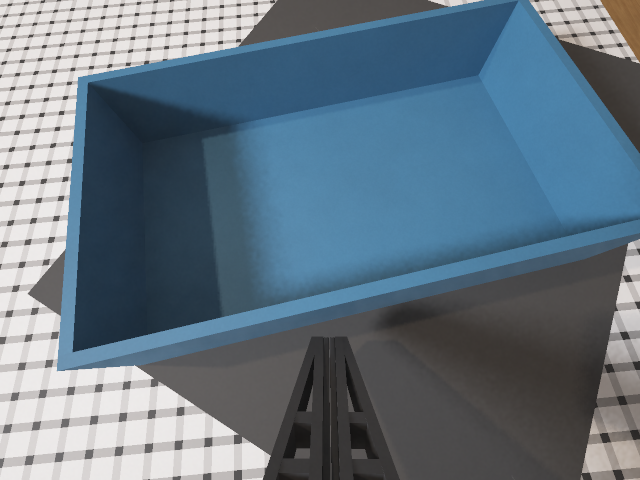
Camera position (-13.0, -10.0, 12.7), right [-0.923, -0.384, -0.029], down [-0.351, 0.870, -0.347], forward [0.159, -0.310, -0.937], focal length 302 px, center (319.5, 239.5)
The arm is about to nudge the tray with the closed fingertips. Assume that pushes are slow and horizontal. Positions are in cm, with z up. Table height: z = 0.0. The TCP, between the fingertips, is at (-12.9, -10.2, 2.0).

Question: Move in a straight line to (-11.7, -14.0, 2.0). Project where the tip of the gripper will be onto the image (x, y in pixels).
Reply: (337, 234)

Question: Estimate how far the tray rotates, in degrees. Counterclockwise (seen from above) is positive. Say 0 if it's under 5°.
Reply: 0
